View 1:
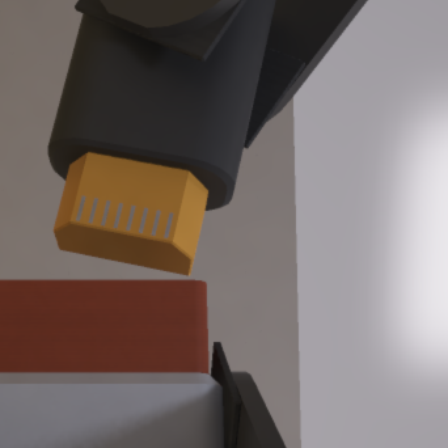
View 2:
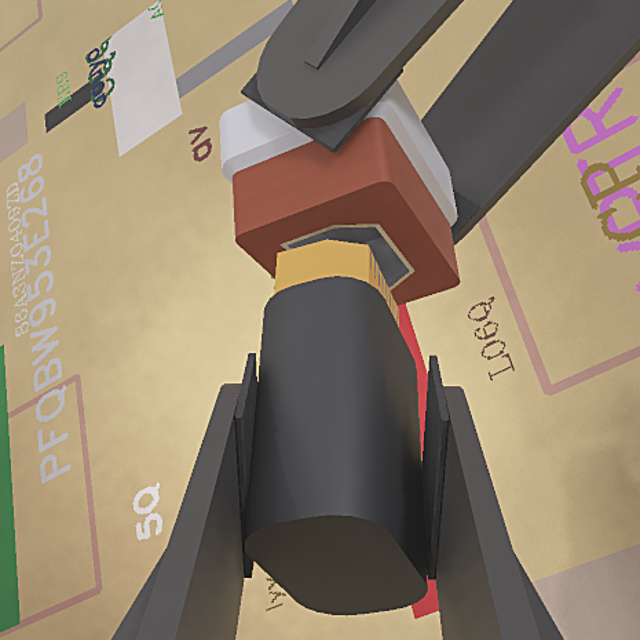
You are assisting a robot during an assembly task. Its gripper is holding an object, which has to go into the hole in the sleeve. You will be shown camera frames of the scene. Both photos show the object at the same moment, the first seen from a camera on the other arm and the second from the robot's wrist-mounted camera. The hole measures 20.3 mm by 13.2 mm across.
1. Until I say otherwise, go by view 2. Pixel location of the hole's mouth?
[354, 263]

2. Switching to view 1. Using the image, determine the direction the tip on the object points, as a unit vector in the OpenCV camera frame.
[-0.23, 0.96, -0.17]

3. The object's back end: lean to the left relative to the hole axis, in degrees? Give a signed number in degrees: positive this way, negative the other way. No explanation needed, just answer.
-13.6

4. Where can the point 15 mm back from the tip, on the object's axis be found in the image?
[146, 149]

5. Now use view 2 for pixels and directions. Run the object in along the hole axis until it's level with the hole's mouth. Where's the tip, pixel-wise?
[338, 242]

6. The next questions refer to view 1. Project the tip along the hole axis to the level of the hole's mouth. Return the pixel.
[122, 305]

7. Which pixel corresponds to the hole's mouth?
[74, 305]

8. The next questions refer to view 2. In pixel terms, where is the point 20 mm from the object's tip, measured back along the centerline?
[342, 396]

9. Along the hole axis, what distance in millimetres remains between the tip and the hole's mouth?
8.0 mm

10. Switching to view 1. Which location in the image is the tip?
[122, 248]

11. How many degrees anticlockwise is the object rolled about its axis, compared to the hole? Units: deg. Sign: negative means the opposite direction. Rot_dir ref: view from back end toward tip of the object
-5.4

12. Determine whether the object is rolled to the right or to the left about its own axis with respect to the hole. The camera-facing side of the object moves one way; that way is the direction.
Left

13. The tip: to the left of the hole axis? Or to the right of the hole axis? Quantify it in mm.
6.6 mm right

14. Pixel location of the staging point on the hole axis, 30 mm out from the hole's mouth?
[74, 101]

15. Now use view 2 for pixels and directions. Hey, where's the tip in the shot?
[343, 287]

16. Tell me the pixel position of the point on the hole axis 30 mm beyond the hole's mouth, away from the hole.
[375, 440]

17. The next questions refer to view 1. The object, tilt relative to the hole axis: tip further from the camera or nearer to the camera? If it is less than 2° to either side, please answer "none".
none

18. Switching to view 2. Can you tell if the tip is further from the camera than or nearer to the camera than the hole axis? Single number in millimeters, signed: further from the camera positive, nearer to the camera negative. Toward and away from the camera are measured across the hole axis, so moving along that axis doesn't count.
-6.2

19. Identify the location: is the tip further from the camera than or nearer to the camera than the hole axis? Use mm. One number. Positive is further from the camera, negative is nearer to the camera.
-6.2
